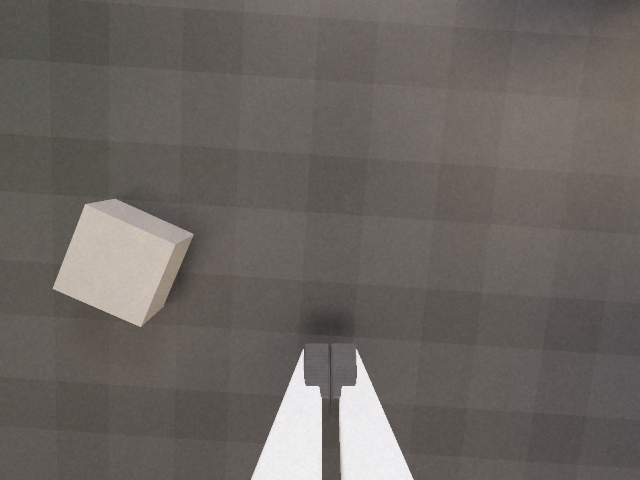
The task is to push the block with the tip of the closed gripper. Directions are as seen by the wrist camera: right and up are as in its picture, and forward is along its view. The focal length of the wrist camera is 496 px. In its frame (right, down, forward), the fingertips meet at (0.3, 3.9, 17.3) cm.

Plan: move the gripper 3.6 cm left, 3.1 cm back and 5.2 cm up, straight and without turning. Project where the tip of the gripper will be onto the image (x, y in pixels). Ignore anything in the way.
(204, 195)

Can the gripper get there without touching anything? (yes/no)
yes
